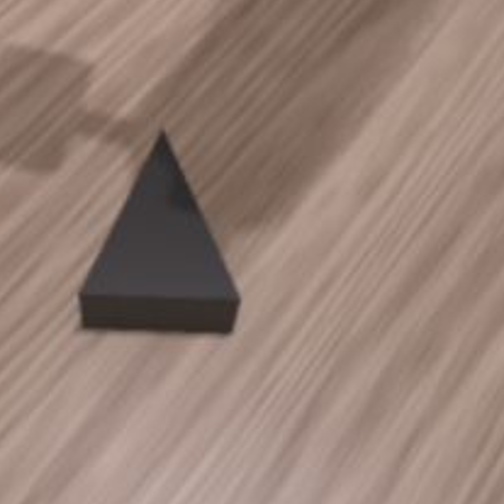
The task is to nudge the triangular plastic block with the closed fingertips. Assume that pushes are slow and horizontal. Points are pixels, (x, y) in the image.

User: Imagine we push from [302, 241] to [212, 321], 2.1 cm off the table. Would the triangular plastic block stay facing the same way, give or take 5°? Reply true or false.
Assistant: false
